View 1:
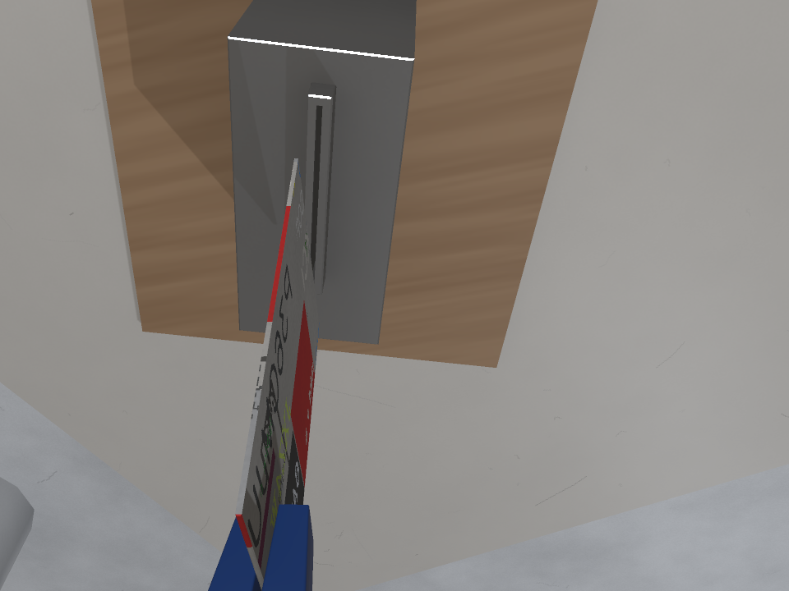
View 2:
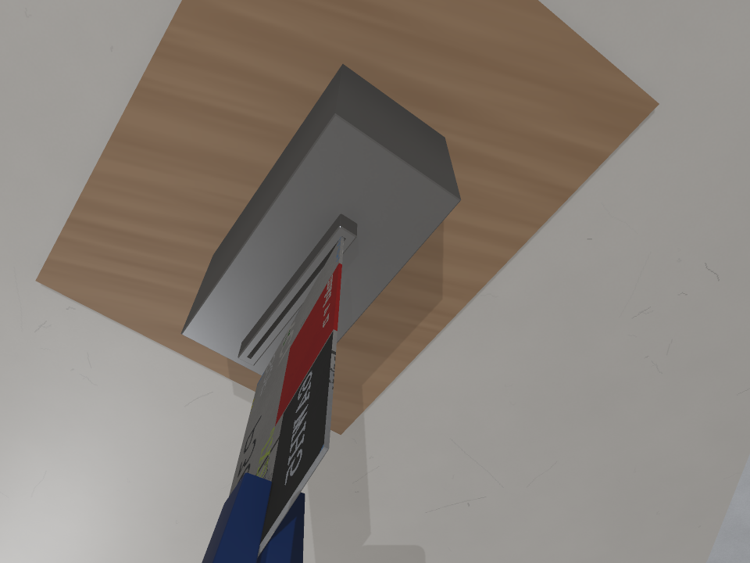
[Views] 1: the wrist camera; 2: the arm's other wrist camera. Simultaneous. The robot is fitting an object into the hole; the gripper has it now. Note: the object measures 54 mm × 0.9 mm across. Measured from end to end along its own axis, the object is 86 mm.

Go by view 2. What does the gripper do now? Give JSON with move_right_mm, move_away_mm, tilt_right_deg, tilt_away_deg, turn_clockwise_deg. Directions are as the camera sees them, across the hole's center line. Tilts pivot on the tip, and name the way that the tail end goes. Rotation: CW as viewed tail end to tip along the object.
{"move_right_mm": -2.1, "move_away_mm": 4.9, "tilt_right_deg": 1, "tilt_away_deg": 7, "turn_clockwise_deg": 7}
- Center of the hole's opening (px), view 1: [315, 205]
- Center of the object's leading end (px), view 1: [308, 250]
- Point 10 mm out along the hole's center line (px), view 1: [310, 226]
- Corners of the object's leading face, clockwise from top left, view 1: [295, 163], [299, 163], [319, 321], [315, 321]
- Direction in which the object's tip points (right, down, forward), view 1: [-0.01, -0.70, 0.72]
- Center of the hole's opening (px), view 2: [293, 301]
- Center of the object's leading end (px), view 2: [298, 314]
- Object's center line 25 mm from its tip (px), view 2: [289, 362]
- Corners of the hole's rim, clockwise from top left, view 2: [340, 238], [344, 240], [252, 357], [248, 355]
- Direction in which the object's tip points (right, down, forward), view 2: [-0.02, -0.43, 0.90]
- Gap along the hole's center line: 13.0 mm
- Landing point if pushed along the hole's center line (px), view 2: [302, 289]
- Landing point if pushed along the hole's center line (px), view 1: [314, 222]

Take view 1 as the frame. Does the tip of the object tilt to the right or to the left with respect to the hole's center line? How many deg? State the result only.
4° left
